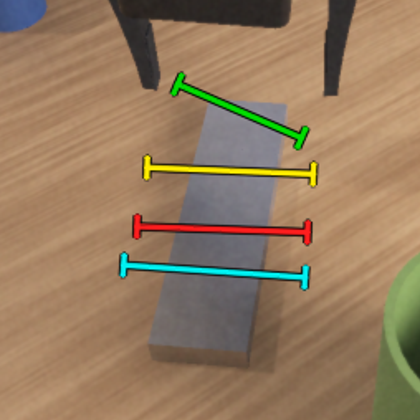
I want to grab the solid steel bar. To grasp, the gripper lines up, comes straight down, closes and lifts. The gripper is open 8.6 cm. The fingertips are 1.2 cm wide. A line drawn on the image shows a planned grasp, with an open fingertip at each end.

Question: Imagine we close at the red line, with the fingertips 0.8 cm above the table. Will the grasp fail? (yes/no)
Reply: no
